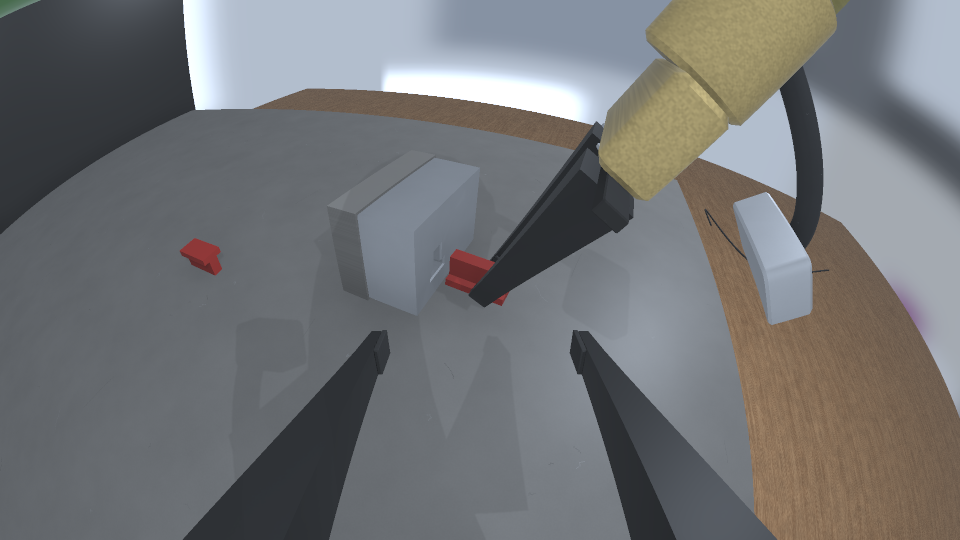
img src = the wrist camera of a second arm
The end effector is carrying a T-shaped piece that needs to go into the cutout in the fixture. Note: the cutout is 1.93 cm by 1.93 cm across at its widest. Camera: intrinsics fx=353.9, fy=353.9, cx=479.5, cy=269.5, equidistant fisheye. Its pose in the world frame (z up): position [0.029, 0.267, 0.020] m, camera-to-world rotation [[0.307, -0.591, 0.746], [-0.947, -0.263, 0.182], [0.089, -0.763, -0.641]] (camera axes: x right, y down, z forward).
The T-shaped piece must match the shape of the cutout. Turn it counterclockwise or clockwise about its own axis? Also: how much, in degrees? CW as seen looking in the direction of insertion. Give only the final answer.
Clockwise, 2 degrees
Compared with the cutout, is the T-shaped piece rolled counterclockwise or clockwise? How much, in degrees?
Counterclockwise, 2 degrees
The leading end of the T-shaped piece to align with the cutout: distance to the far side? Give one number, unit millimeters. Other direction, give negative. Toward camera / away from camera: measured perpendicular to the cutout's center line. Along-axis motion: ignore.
1.7
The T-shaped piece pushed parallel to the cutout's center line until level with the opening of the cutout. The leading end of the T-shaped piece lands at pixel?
(436, 259)
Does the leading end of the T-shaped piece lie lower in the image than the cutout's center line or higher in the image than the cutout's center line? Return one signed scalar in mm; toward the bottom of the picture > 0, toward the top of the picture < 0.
-0.3
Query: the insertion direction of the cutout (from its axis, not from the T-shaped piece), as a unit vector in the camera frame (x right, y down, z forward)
[-0.93, -0.30, 0.22]
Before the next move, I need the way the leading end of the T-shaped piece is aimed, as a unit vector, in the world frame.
[0.09, 1.00, 0.02]
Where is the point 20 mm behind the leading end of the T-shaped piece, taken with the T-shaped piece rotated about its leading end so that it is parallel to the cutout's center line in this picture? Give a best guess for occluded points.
(482, 274)
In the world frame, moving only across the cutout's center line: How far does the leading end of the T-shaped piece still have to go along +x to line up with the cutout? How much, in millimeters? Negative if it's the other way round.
1.1
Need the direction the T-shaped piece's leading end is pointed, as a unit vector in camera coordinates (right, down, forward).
[-0.91, -0.33, 0.24]
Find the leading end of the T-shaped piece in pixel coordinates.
(452, 264)
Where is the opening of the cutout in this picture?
(437, 260)
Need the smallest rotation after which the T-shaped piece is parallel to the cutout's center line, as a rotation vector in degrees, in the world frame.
[-1, 0, 2]
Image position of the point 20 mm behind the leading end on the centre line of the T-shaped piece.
(482, 275)
